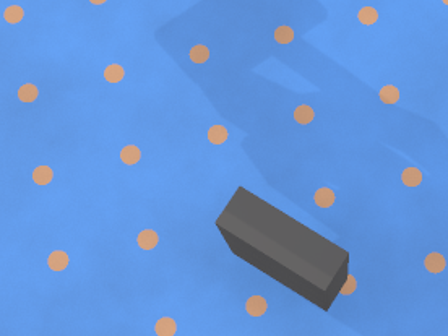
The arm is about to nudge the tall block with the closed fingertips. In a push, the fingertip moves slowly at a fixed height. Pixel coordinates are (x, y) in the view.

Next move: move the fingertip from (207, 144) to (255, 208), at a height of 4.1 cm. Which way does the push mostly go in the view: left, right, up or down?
down

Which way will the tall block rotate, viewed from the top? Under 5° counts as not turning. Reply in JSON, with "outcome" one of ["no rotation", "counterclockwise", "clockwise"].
{"outcome": "no rotation"}
